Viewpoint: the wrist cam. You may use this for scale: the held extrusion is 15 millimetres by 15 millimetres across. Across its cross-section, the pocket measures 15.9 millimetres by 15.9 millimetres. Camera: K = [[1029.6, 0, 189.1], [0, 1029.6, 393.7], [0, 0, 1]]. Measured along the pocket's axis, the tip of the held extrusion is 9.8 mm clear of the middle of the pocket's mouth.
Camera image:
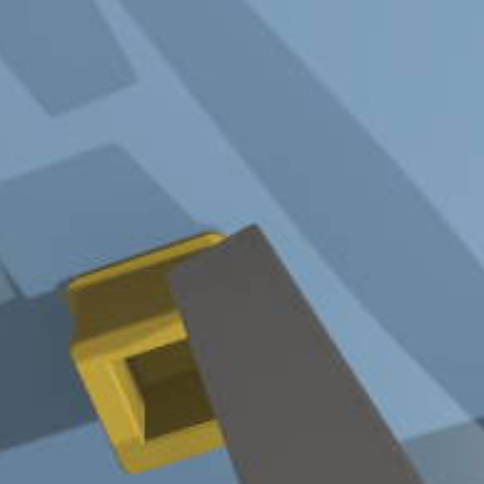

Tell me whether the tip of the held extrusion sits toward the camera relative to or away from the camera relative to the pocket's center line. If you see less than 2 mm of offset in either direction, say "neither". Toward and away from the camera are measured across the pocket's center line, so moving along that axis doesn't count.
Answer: toward
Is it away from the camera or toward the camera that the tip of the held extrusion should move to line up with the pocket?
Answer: away
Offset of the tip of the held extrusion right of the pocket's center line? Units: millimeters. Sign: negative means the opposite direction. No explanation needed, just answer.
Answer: +10.7
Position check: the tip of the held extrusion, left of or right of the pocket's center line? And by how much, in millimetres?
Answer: 10.7 mm right
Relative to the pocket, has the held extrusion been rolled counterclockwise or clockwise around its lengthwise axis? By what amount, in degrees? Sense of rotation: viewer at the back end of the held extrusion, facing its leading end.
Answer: 9° counterclockwise
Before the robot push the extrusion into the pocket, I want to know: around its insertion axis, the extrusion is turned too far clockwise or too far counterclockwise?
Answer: Too far counterclockwise
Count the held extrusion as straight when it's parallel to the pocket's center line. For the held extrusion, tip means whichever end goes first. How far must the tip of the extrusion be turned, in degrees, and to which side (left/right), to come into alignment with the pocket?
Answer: 6 degrees, right
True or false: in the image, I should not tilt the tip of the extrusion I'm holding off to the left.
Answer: True
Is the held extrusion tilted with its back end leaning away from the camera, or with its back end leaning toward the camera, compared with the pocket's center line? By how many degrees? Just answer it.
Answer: 1° toward
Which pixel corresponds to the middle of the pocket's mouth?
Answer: (174, 390)
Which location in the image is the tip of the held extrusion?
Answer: (233, 289)
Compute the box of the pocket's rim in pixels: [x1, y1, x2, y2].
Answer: [110, 333, 235, 443]
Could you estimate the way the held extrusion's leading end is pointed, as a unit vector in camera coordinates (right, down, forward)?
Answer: [-0.15, -0.46, 0.87]
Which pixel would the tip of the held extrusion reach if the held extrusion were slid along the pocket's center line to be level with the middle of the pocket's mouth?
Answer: (228, 263)
